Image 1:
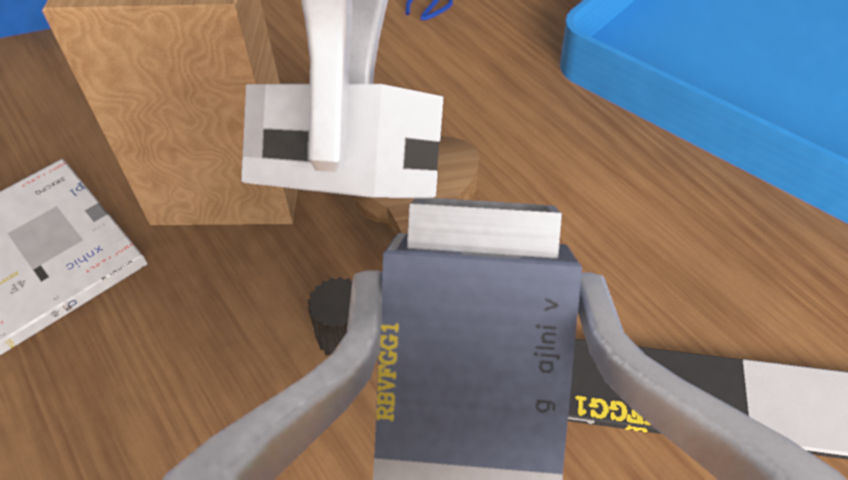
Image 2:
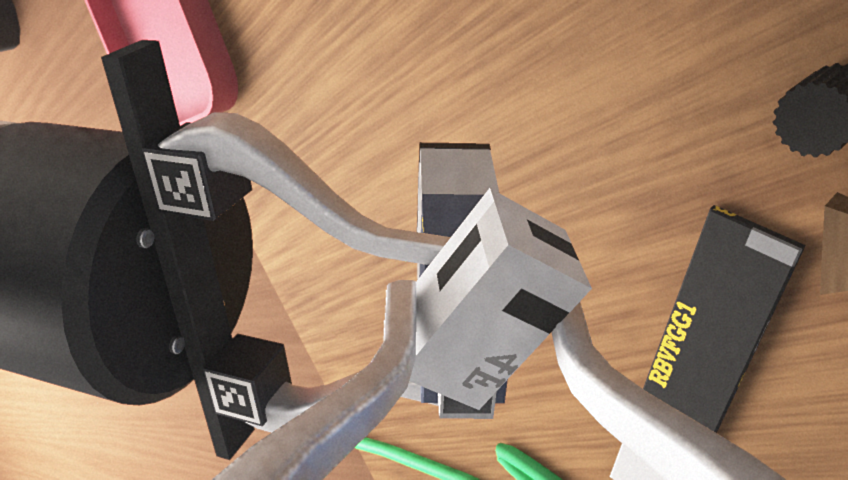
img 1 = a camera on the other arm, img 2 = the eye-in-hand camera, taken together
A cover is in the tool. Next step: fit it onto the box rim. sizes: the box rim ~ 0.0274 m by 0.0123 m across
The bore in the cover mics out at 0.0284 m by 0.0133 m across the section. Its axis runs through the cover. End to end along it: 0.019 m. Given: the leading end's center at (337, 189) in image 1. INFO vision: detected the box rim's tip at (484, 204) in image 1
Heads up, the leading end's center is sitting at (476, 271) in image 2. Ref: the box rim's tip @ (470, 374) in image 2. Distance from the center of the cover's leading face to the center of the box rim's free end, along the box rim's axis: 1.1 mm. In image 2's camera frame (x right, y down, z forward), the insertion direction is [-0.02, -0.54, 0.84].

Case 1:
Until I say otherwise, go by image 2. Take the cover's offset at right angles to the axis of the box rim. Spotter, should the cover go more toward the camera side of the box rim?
No
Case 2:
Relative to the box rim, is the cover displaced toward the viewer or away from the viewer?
Toward the viewer
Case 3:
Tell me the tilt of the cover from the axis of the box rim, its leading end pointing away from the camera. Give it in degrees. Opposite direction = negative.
-1
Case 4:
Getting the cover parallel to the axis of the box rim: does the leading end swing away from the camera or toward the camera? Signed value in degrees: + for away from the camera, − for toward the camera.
1
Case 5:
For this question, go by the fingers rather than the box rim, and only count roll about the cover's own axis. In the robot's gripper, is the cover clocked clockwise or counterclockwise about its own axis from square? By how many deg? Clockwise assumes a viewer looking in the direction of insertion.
32° clockwise
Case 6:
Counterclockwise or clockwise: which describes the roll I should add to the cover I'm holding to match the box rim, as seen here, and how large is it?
Counterclockwise, 32°.
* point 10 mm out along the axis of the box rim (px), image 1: (488, 151)
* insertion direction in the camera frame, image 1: [-0.05, 0.98, 0.17]
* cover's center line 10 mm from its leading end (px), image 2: (484, 302)
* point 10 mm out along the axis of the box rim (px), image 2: (473, 407)
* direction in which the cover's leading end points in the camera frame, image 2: [-0.09, -0.55, 0.83]
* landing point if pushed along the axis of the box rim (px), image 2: (476, 267)
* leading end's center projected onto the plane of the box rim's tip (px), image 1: (336, 195)
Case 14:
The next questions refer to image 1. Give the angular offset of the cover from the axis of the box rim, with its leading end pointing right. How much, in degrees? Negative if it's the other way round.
-1
